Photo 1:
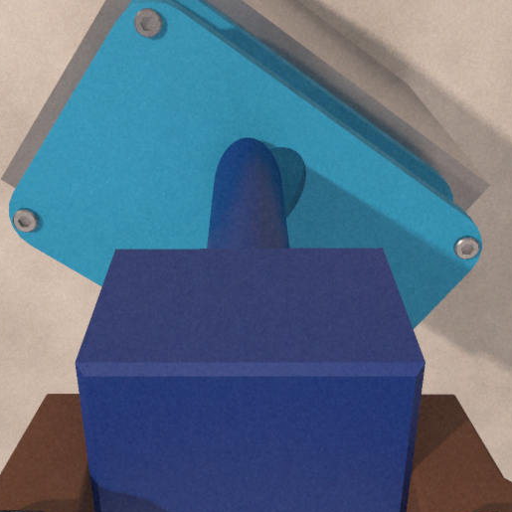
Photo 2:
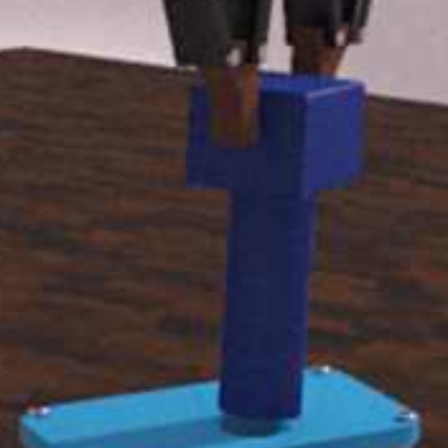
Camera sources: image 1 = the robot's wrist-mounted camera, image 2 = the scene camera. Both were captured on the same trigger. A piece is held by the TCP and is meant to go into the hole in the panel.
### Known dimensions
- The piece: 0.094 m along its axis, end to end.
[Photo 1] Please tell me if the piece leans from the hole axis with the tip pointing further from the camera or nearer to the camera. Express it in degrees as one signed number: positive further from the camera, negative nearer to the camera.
1

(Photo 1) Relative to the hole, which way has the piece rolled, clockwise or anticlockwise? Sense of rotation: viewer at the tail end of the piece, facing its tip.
Anticlockwise

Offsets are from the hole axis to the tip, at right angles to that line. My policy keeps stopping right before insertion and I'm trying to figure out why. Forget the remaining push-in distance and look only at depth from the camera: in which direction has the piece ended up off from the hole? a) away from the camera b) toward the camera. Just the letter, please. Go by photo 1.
b

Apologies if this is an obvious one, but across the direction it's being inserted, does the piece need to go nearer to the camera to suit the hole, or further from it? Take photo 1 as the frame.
further

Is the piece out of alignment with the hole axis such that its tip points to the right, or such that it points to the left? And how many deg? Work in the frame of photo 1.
Right, 1 degree

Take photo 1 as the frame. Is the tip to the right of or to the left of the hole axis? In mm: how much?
Left, 2.8 mm

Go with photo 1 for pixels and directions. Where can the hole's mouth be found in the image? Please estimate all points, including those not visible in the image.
(260, 196)

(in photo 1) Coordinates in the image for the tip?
(247, 193)

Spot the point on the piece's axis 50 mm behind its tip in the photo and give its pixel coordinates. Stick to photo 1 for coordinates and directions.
(248, 304)

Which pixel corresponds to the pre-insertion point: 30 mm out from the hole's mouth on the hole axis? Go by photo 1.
(266, 256)

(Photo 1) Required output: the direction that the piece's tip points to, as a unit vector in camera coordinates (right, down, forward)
[0.03, -0.47, 0.88]

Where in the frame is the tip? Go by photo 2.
(259, 410)

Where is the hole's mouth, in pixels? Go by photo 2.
(246, 424)

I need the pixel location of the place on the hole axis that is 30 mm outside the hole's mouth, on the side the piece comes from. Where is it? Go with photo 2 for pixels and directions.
(250, 319)

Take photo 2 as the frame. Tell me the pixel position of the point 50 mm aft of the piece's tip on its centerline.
(270, 236)

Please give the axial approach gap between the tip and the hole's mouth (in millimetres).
3.4 mm

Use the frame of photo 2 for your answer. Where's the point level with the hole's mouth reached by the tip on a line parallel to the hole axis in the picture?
(258, 422)

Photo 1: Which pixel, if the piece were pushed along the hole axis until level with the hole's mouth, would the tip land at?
(247, 187)
